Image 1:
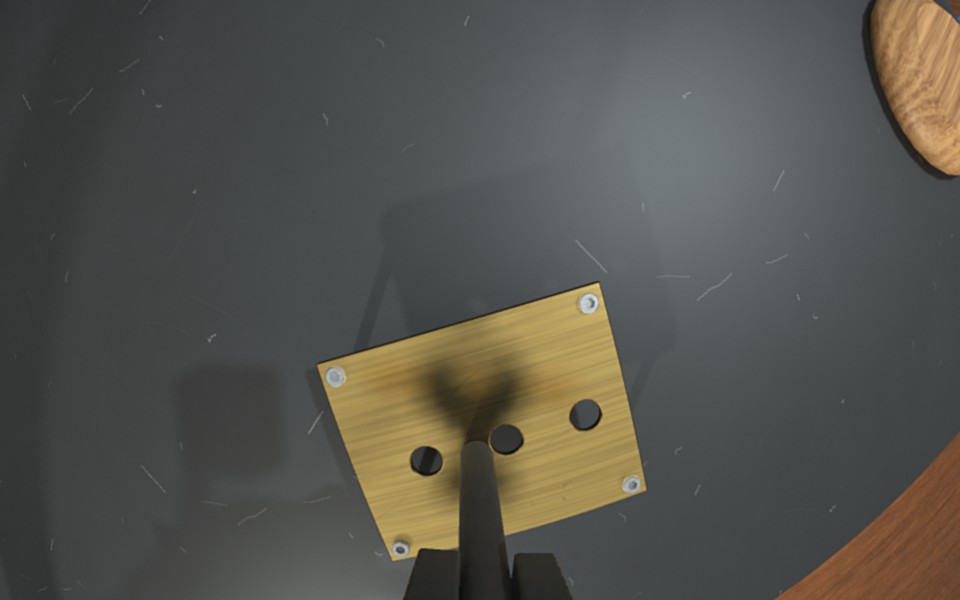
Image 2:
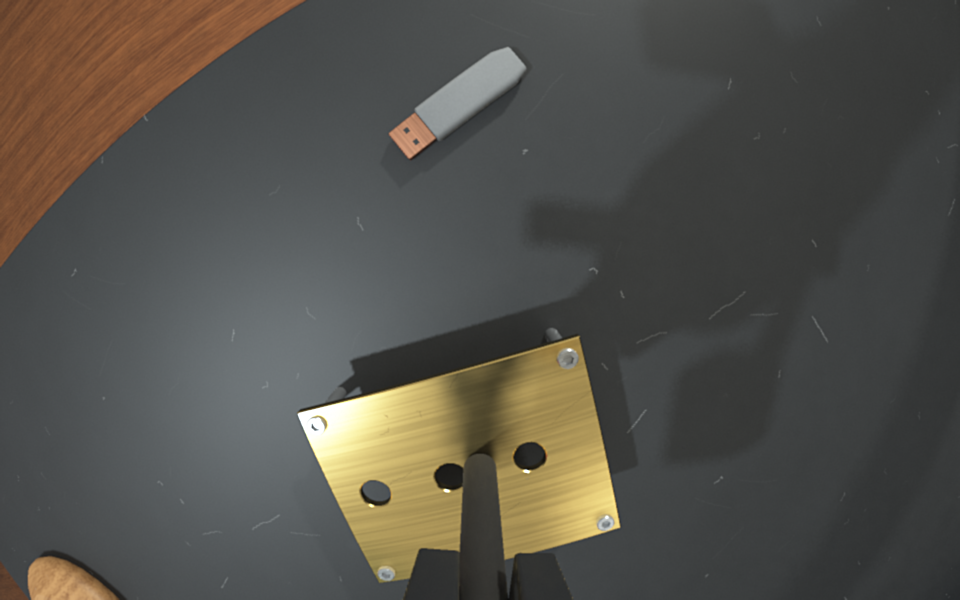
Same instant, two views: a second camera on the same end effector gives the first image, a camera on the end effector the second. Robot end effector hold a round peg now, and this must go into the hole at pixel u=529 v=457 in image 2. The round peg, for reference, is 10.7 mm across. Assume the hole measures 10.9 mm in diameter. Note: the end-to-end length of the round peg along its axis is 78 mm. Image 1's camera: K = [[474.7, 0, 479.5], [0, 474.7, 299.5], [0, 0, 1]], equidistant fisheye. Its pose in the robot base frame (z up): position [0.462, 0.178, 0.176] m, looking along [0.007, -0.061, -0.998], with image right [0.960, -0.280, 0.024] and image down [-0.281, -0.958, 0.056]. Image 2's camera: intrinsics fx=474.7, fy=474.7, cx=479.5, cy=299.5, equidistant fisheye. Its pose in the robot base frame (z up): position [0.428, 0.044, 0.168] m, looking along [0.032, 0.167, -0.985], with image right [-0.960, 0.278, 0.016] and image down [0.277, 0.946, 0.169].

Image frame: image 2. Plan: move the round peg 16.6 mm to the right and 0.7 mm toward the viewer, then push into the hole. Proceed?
Not yet. Tilt the round peg's back end 3 degrees away from the viewer, pivoting on its tip. Then make that move, and push it straight in.
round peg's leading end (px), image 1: [476, 455]
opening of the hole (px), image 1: [426, 462]
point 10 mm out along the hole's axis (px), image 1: [423, 474]
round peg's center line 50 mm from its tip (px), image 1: [482, 544]
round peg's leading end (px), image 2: [479, 468]
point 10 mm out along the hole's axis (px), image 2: [533, 472]
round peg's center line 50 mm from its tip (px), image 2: [481, 563]
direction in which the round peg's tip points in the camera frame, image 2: [-0.01, -0.13, 0.99]
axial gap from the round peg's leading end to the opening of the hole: 1.6 mm
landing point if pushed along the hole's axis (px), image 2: [479, 465]
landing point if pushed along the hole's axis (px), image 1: [476, 454]
